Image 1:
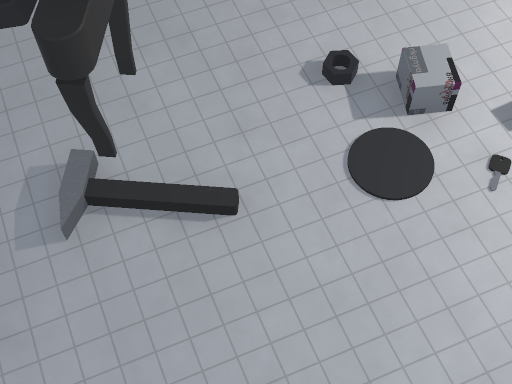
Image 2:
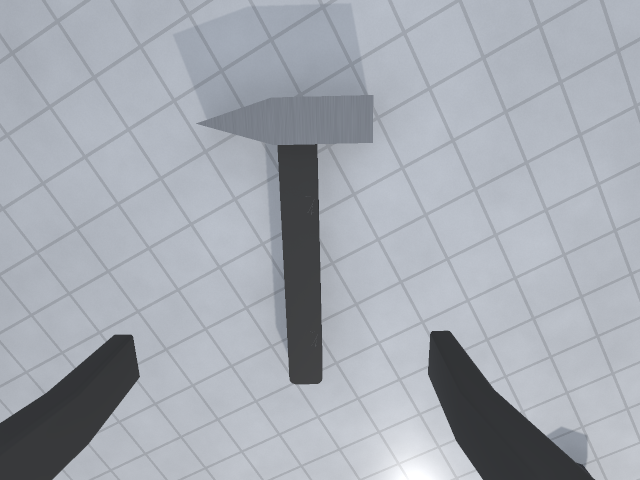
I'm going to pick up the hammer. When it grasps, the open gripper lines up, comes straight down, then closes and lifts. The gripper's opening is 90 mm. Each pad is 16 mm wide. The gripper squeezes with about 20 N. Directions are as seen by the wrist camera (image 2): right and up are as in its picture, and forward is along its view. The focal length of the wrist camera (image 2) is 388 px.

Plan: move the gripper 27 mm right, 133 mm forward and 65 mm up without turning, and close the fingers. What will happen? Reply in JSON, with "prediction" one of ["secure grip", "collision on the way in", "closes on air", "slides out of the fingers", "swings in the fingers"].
{"prediction": "swings in the fingers"}

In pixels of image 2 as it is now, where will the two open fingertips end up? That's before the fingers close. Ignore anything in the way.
(274, 195) and (413, 192)
